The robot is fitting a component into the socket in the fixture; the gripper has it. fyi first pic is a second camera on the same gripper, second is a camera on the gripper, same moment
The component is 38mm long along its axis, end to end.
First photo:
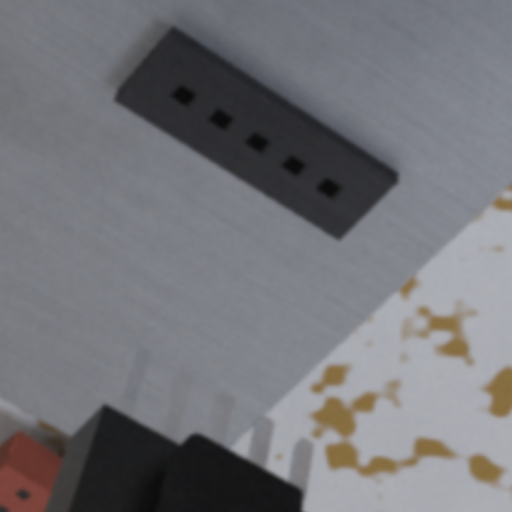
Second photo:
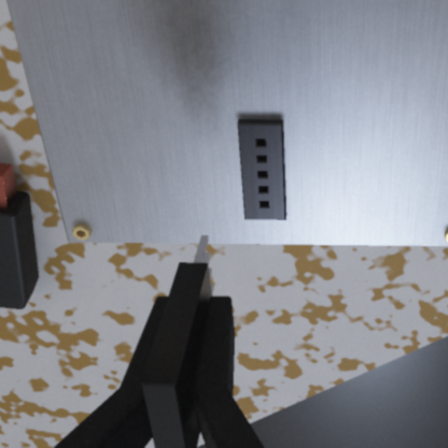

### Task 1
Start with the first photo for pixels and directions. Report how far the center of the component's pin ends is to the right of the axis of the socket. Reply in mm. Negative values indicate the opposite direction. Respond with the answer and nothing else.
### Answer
2.9
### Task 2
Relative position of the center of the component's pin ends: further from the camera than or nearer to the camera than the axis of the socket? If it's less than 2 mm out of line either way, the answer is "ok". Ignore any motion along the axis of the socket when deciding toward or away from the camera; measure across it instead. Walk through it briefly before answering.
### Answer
The first photo: tip at x=224, y=399, socket at x=257, y=144
The second photo: tip at x=208, y=270, socket at x=262, y=174
Let g be the gap along the axis, d the offset away from the first photo's camera, and s the offset to the right in the first photo
s ≈ 2.9 mm
In the first photo it looks 25.8 mm out along the axis: 0.62 g + 0.78 d - 0.01 s = 25.8
In the second photo it looks -9.0 mm across the axis (right is positive): -0.82 d + 0.57 s = -9.0
Solving: g = 25.3 mm, d = 13.0 mm
So: further
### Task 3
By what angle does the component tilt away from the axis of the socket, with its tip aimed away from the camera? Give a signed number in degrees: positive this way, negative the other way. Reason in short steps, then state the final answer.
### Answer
Tip at x=224, y=399
10 mm back along its center line: x=205, y=480
If it were straight, that would be at x=206, y=479
The difference has a component of 1.4 px further from the camera
At about 7.1 px/mm, that's 1.4 / 7.1 = 0.2 mm
Its tail end leans asin(0.2 / 10) = 1° that way, so its tip points nearer to the camera
So: -1
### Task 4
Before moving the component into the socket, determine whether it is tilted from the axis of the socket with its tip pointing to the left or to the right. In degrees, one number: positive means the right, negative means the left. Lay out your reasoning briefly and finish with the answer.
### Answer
Tip at x=224, y=399
10 mm back along its center line: x=205, y=480
If it were straight, that would be at x=206, y=479
The difference has a component of 1.1 px to the left
At about 10.43 px/mm, that's 1.1 / 10.43 = 0.1 mm
Its tail end leans asin(0.1 / 10) = 1° that way, so its tip points to the right
So: 1
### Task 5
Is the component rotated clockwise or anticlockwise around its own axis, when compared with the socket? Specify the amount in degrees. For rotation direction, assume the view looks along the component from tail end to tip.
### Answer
0 degrees
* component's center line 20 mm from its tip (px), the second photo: x=189, y=345
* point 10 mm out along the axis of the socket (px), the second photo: x=258, y=200
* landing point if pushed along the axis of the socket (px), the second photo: x=225, y=198
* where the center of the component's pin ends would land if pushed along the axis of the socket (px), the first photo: x=261, y=233
